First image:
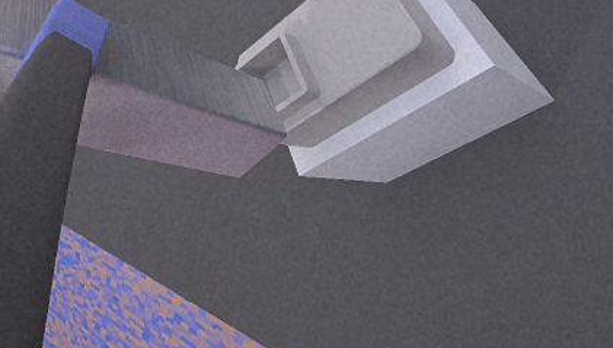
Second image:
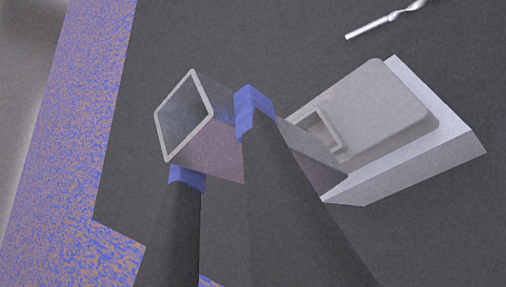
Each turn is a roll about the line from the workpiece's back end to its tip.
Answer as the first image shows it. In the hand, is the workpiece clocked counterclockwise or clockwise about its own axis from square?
Counterclockwise

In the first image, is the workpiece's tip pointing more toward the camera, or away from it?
Away
